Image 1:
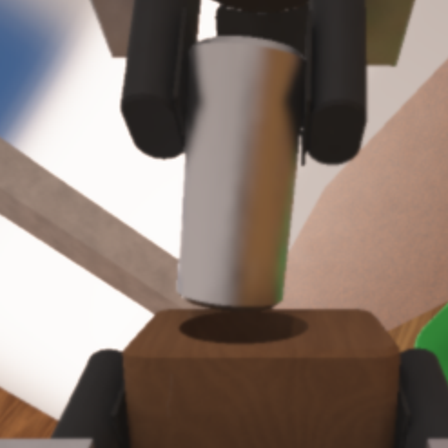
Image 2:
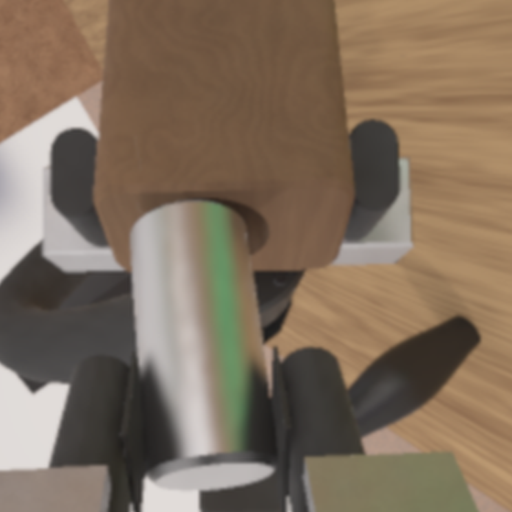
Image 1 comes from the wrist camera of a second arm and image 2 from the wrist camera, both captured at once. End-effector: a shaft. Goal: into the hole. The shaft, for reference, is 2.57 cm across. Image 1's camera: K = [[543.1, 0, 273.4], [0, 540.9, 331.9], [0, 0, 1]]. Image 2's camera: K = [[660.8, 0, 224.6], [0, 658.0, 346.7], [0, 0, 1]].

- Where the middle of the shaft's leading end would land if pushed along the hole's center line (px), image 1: (230, 316)
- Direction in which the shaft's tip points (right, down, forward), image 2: [-0.11, -0.92, 0.38]
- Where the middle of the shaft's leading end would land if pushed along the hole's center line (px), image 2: (187, 214)
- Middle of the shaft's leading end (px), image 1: (229, 300)
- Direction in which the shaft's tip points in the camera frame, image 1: [-0.10, 0.96, 0.27]
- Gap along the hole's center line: 4 mm
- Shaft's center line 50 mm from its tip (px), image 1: (247, 78)
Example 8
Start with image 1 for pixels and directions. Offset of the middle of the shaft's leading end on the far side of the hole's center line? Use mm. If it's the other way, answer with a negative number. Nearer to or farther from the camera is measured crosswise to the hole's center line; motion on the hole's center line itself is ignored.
9
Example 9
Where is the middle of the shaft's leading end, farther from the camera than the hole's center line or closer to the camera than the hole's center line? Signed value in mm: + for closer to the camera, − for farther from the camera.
-9
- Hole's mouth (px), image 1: (244, 325)
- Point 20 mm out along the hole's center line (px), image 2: (207, 310)
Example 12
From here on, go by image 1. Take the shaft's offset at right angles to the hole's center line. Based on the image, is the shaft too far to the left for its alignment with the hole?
Yes
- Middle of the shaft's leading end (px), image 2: (187, 230)
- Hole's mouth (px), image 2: (206, 234)
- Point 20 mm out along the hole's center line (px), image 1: (242, 238)
